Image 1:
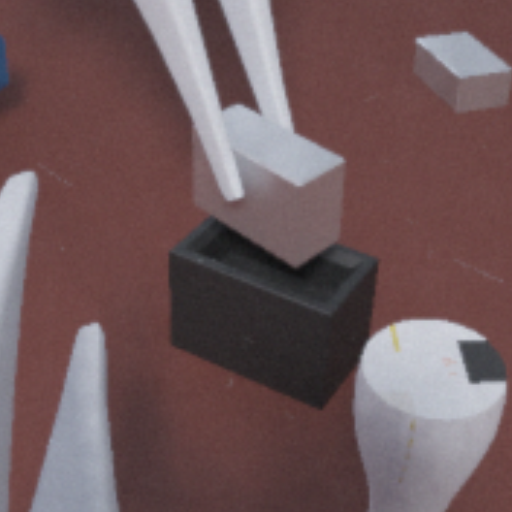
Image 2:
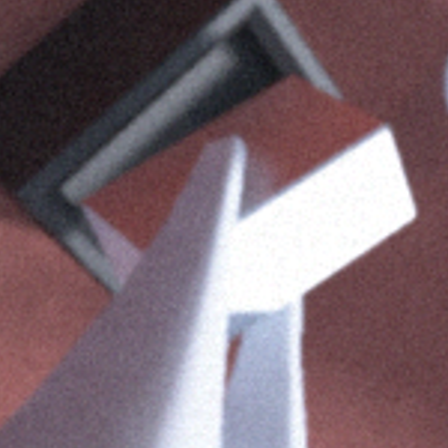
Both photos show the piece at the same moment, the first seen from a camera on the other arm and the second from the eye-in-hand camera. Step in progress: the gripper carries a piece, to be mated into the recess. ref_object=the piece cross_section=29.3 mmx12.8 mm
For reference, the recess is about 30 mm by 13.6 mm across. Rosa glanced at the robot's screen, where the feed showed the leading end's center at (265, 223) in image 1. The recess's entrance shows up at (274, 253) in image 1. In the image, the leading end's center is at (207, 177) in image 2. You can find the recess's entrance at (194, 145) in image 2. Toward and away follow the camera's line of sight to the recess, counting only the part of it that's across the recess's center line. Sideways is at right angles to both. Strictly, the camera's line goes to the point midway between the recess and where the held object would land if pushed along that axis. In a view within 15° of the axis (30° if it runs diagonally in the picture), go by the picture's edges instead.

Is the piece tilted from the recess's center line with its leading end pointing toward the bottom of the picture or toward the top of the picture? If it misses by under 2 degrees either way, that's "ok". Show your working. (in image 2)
Leading end at (207, 177)
20 mm back along its center line: (298, 240)
If it were straight, that would be at (295, 237)
The difference has a component of 1.2 px toward the bottom of the picture
At about 9.37 px/mm, that's 1.2 / 9.37 = 0.1 mm
Its tail end leans asin(0.1 / 20) = 0° that way
Final answer: ok
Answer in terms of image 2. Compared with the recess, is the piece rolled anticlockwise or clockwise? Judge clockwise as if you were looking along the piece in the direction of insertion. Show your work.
Across its leading end, its midline runs from (103, 241) to (303, 118)
Matched to the recess, that would run from (117, 261) to (292, 97)
So it's rolled about 14° clockwise
Final answer: clockwise
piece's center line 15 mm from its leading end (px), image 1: (266, 162)
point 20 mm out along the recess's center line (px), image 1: (278, 173)
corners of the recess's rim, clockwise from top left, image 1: (196, 246), (230, 215), (352, 261), (322, 295)
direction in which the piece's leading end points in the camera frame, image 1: [-0.01, 0.79, 0.61]
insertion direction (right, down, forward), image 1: [-0.02, 0.81, 0.59]
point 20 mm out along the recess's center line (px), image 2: (277, 199)
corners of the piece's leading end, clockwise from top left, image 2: (83, 200), (289, 78), (316, 157), (122, 280)
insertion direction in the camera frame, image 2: [-0.62, -0.32, 0.72]
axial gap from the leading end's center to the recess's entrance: 6.9 mm
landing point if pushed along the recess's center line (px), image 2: (180, 159)
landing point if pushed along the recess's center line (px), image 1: (264, 250)
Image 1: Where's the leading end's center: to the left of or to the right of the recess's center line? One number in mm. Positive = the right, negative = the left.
-2.2
